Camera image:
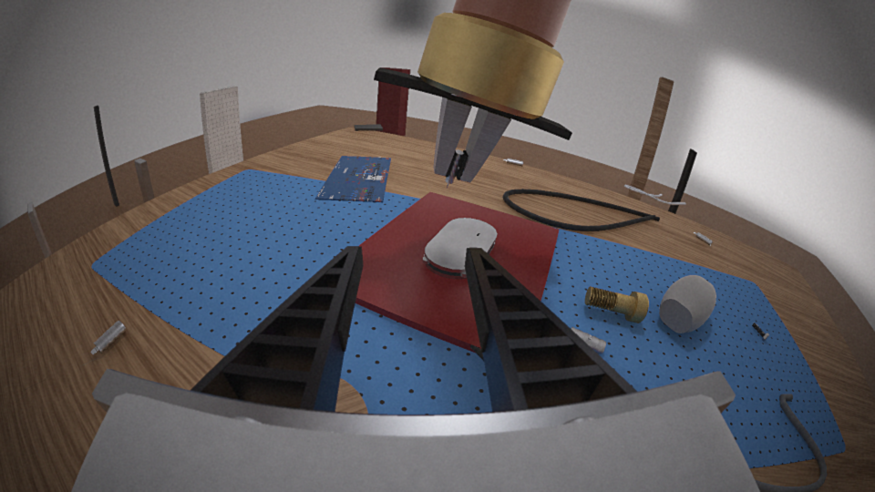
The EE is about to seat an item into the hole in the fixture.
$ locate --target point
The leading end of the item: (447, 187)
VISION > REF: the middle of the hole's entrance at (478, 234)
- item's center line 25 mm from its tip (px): (459, 153)
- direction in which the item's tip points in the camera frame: [-0.28, 0.79, 0.55]
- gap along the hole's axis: 27.4 mm
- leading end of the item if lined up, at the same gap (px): (485, 197)
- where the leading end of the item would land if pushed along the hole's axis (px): (442, 223)

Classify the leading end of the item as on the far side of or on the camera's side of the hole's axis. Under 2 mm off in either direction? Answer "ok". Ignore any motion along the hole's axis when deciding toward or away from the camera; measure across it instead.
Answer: far side

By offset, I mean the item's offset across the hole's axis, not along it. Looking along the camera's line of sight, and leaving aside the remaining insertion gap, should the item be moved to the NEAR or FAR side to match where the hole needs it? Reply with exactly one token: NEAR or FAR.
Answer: NEAR

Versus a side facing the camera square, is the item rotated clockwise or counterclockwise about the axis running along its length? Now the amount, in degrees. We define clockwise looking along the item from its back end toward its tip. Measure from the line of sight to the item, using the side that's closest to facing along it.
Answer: Can't tell exactly from this view: somewhere between 17° clockwise and 60° counterclockwise. A closer look or another angle would help.

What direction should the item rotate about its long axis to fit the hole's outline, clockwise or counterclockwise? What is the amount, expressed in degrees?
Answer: Hard to tell from this view: somewhere between 23° clockwise and 53° counterclockwise. A closer look or another angle would help.

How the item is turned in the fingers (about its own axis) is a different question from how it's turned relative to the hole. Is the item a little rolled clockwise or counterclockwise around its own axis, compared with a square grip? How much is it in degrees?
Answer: Hard to tell from this view: somewhere between 67° clockwise and 10° counterclockwise. A closer look or another angle would help.

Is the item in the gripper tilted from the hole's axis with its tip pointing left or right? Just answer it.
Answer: left

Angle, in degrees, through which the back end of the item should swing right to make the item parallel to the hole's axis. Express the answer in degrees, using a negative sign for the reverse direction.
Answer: -11

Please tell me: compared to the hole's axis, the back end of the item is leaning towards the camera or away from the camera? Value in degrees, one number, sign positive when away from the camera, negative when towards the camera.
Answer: -1
